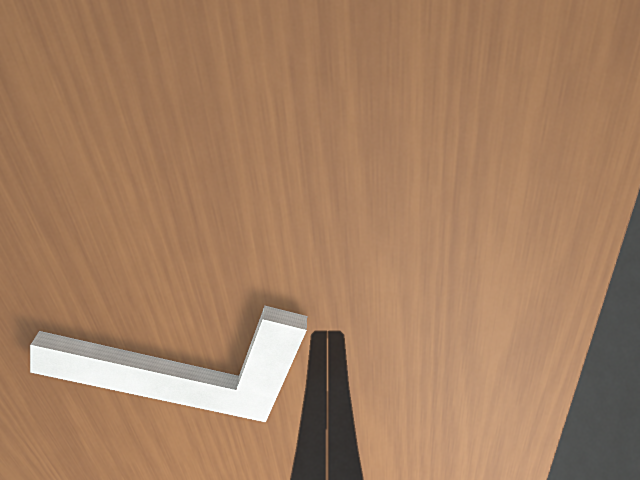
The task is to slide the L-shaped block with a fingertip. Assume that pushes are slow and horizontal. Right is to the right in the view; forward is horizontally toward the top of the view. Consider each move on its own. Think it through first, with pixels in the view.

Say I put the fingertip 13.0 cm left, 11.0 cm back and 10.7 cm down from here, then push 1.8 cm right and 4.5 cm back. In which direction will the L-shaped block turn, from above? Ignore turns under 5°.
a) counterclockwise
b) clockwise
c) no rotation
Center of mass: [190, 371]
Path: [99, 331] to [145, 383]
Looking along the push, its line passes 3.2 cm right of the center of mass.
Pushing on the right turns it counterclockwise.
Answer: a

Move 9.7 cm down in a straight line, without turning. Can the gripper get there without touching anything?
Path of the gripper's tip: [327, 335] to [328, 171]
Height above the table: 11.2 cm to 1.6 cm
Nothing is in the way.
Answer: Yes

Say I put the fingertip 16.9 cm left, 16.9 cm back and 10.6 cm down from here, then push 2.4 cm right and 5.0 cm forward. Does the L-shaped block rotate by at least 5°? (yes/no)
Center of mass: [190, 371]
Path: [62, 397] to [77, 342]
Looking along the push, its line passes 6.7 cm left of the center of mass.
Pushing on the left turns it clockwise.
Answer: yes
